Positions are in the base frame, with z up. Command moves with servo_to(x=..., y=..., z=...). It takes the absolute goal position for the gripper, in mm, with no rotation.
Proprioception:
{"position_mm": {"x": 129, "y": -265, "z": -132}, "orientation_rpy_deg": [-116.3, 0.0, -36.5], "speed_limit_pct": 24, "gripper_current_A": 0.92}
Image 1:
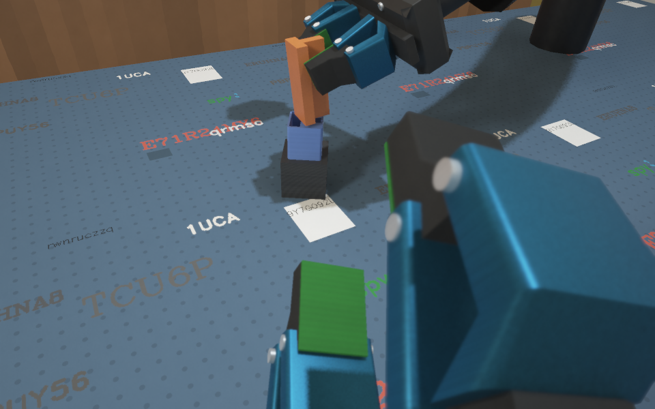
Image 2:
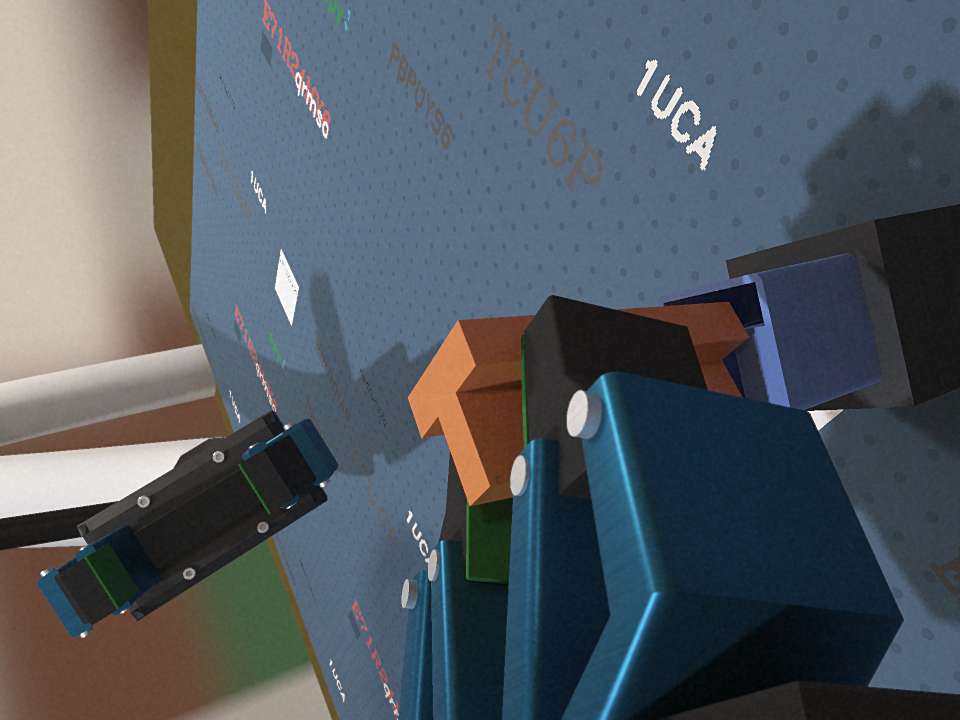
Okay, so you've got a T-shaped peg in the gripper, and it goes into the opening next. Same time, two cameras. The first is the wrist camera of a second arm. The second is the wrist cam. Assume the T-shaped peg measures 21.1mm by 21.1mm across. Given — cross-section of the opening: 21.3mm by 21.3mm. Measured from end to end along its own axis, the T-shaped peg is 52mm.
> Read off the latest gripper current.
0.92 A
